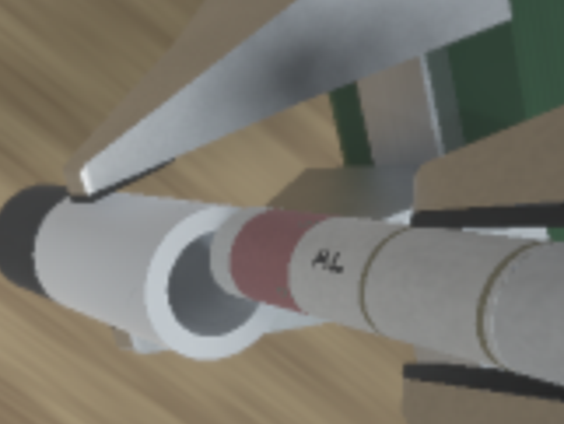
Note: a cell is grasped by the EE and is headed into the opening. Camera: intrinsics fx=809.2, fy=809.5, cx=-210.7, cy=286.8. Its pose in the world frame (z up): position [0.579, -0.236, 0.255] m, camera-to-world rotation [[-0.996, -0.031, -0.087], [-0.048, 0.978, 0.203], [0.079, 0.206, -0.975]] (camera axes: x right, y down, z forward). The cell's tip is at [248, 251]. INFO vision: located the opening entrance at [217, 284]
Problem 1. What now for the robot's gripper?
Move the cell 4.4 mm down in the image and 2.5 mm towards the camera. Then push it straight in.
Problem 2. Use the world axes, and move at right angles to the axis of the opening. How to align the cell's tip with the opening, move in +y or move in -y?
+y
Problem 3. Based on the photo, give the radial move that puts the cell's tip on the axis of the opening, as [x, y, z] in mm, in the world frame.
[3.3, 3.9, 0.4]
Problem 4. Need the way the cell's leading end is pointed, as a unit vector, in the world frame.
[0.08, 0.03, -1.00]
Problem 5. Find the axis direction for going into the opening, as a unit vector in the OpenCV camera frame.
[-0.16, -0.18, 0.97]
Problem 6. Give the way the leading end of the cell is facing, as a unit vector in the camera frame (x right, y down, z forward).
[-0.16, -0.18, 0.97]
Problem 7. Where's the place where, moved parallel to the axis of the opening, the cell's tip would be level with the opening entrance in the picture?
[247, 251]
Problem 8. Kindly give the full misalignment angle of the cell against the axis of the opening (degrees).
0°
